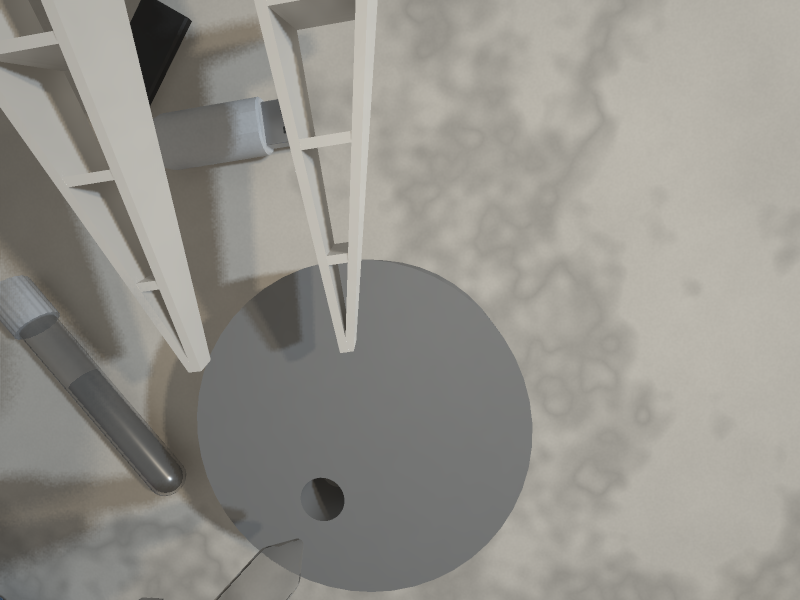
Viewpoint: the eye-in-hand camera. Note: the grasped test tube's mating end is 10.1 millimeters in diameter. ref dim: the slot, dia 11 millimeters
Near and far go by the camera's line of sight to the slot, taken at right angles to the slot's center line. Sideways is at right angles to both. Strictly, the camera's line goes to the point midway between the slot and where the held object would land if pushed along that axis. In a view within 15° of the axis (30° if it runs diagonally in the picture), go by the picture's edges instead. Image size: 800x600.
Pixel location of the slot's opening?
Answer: (322, 499)
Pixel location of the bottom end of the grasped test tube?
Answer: (298, 544)
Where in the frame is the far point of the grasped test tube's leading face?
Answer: (295, 548)
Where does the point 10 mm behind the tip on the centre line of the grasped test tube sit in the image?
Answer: (273, 574)
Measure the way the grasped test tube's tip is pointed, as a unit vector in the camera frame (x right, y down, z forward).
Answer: [0.26, -0.09, 0.96]
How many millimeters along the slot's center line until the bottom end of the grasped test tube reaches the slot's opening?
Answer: 17.8 mm
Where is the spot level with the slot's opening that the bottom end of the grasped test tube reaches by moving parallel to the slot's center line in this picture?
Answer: (320, 503)
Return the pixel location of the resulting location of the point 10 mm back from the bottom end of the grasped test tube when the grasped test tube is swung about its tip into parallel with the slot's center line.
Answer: (282, 573)
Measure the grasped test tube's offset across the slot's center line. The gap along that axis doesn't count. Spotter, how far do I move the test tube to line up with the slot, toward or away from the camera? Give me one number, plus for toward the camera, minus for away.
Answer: +1.2 mm
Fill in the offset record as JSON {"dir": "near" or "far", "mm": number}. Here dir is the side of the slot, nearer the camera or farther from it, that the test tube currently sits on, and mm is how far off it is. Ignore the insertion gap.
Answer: {"dir": "far", "mm": 1.2}
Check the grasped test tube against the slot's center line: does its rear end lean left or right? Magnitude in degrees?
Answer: 8° left
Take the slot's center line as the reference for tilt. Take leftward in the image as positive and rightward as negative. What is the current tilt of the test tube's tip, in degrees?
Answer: -8°
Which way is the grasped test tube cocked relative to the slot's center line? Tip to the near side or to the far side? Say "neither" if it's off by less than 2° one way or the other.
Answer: near side
